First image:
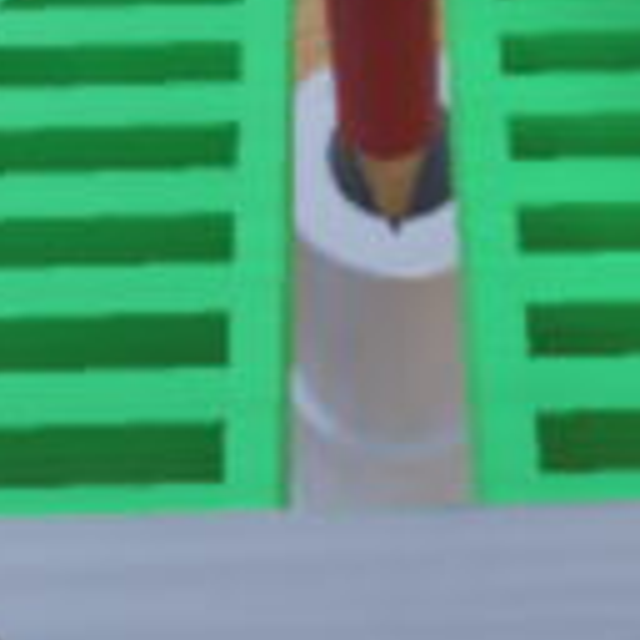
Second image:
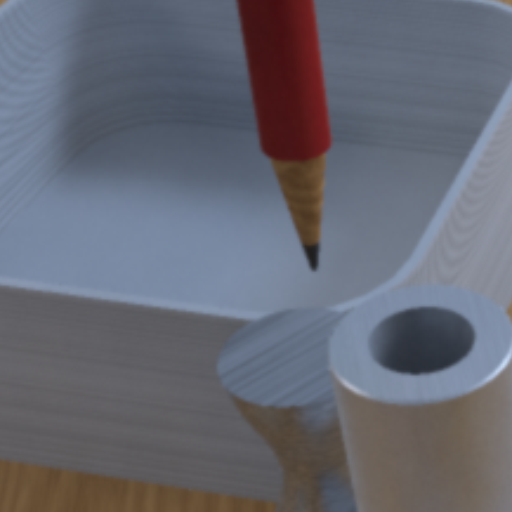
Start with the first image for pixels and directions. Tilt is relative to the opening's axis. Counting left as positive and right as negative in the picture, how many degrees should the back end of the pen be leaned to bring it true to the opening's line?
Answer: -2°
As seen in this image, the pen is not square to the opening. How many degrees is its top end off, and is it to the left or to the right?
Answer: 2 degrees, to the left
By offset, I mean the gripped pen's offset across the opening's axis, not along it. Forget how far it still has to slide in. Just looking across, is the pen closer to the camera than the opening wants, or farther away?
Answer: closer
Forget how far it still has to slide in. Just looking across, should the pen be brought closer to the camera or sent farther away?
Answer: farther away
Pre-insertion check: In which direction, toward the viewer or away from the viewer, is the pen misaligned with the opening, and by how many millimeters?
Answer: Toward the viewer, 14 mm
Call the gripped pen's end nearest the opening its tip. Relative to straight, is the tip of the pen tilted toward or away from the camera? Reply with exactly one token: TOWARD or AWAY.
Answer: TOWARD
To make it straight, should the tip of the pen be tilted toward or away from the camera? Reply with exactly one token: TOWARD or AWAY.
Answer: AWAY
